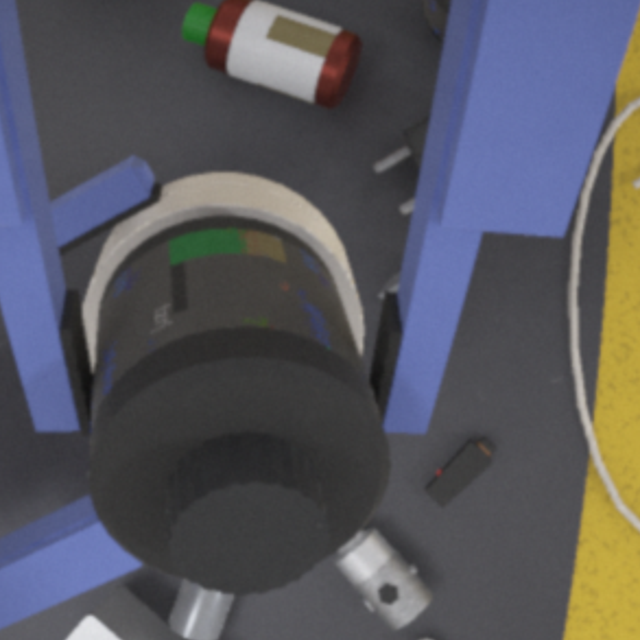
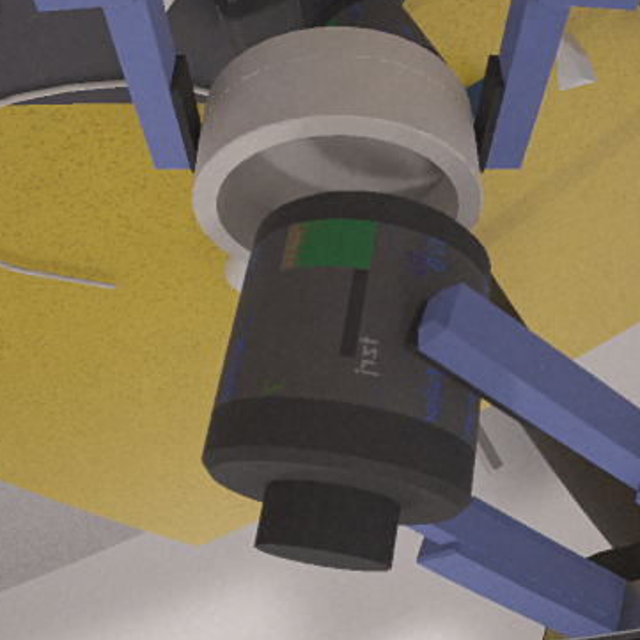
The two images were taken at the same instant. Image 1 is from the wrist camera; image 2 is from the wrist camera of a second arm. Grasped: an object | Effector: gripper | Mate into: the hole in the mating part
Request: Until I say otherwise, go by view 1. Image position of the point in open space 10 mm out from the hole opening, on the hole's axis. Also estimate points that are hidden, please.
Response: [221, 359]
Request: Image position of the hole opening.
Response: [221, 339]
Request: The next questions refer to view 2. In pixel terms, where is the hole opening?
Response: [337, 213]
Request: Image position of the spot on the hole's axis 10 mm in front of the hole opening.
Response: [337, 252]
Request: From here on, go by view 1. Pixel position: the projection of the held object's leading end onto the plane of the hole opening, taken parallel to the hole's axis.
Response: [220, 304]
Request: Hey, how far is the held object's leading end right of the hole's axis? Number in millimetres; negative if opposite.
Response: -0.7
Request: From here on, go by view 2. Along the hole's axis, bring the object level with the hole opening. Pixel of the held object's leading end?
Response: [372, 222]
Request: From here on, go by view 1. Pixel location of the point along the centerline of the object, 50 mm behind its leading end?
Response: [240, 476]
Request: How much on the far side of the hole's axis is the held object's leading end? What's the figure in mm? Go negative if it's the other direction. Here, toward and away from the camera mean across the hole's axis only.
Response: -8.5
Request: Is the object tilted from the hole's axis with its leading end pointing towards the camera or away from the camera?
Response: towards
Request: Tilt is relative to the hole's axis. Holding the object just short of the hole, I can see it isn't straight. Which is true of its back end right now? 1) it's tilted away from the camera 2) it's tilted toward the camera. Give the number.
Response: 1
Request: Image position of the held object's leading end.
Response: [219, 319]
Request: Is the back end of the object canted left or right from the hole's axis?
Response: right
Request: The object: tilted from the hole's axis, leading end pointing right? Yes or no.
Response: no
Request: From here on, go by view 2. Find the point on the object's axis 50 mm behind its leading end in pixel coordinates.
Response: [336, 479]
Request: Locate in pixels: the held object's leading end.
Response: [373, 254]
